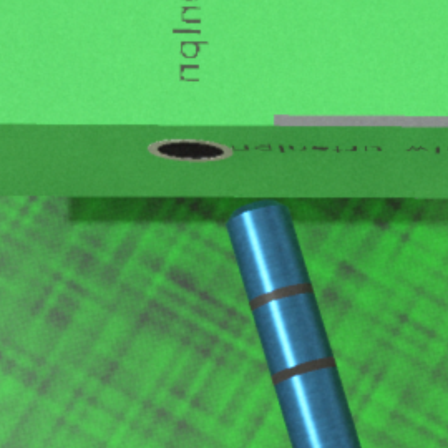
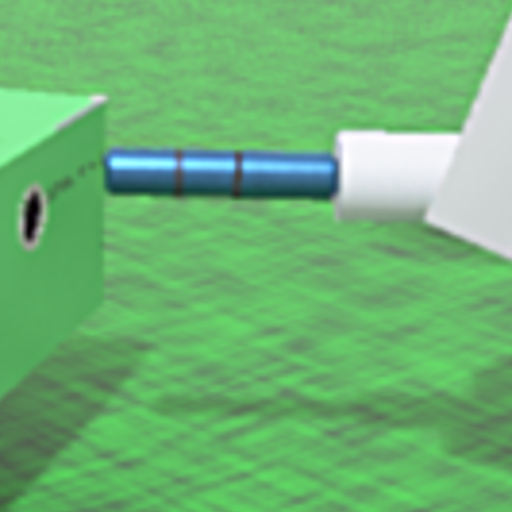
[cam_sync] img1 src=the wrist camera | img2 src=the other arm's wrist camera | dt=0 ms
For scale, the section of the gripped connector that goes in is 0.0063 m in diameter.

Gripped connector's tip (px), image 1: (254, 207)
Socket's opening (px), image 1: (190, 150)
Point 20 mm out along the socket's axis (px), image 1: (185, 344)
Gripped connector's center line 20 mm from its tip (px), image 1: (313, 401)
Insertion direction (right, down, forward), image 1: [-0.01, -0.99, 0.16]
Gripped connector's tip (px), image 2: (104, 171)
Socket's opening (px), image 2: (32, 216)
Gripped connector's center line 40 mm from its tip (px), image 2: (415, 178)
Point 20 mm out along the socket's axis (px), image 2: (183, 234)
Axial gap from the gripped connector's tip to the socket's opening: 7.1 mm
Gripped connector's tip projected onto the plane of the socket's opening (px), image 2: (52, 165)
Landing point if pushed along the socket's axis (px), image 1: (255, 137)

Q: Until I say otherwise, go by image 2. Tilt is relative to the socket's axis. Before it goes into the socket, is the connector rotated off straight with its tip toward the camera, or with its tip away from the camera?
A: It's rotated with its tip toward the camera.

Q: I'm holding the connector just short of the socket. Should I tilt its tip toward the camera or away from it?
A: Away from the camera.

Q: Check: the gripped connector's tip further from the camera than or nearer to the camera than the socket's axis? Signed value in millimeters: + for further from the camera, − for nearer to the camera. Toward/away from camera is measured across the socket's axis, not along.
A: 5.5

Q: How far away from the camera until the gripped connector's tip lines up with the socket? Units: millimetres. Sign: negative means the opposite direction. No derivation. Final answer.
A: -5.5

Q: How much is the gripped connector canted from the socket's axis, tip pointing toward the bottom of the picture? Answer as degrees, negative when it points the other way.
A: 5

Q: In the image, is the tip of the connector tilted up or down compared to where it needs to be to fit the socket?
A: down

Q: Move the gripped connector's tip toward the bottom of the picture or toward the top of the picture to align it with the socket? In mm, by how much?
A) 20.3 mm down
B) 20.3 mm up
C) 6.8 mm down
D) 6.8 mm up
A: C

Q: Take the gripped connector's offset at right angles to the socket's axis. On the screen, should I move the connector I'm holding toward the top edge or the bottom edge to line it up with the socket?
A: bottom

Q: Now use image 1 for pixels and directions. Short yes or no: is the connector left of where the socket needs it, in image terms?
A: No

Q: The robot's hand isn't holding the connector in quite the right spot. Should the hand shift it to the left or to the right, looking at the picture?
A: It should shift it to the left.
